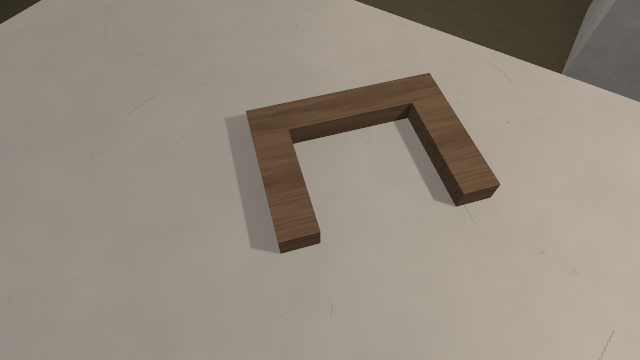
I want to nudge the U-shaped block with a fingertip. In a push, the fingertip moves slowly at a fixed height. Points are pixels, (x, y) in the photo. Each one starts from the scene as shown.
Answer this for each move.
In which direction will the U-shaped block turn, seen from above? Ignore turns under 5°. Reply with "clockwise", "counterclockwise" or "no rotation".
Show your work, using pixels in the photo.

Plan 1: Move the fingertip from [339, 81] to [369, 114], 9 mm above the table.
Center of mass: [357, 139]
Looking along the push, its line passes 21 mm left of the center of mass.
Pushing on the left turns it clockwise.
Answer: clockwise

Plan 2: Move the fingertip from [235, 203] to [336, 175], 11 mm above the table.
Center of mass: [357, 139]
Looking along the push, its line passes 26 mm right of the center of mass.
Pushing on the right turns it counterclockwise.
Answer: counterclockwise

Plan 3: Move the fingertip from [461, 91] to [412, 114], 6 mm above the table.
Center of mass: [357, 139]
Looking along the push, its line passes 1 mm right of the center of mass.
That leaves almost no lever to turn it.
Answer: no rotation

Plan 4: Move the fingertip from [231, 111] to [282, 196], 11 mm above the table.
Center of mass: [357, 139]
Looking along the push, its line passes 69 mm right of the center of mass.
Pushing on the right turns it counterclockwise.
Answer: counterclockwise

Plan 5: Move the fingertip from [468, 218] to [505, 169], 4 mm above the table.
Center of mass: [357, 139]
Looking along the push, its line passes 92 mm right of the center of mass.
Pushing on the right turns it counterclockwise.
Answer: counterclockwise
